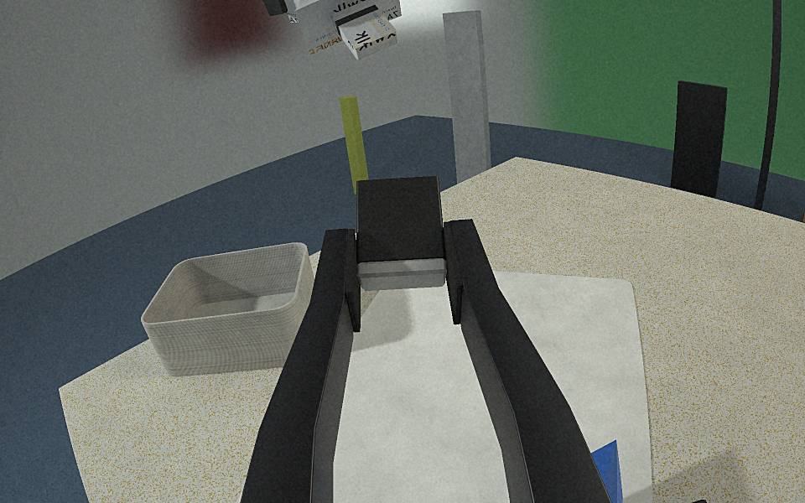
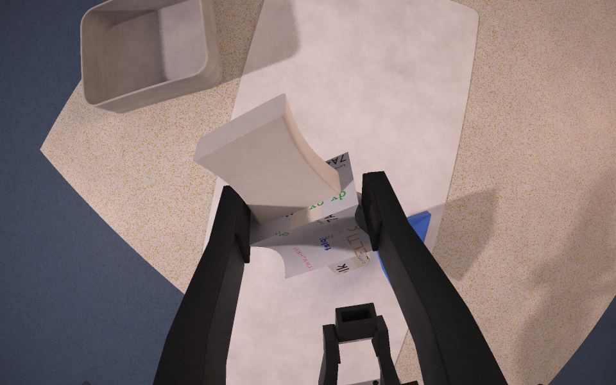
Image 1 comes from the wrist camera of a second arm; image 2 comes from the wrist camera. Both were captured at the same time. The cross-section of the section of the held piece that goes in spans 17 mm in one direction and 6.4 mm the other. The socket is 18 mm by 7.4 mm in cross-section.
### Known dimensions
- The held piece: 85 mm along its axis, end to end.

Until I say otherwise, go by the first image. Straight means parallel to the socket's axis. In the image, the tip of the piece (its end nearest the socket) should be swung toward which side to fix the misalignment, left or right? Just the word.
left
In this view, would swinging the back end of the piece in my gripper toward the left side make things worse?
Yes
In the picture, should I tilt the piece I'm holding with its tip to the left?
Yes
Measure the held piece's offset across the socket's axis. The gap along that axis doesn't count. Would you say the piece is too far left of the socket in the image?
Yes
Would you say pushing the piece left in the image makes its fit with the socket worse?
Yes
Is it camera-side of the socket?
Yes.
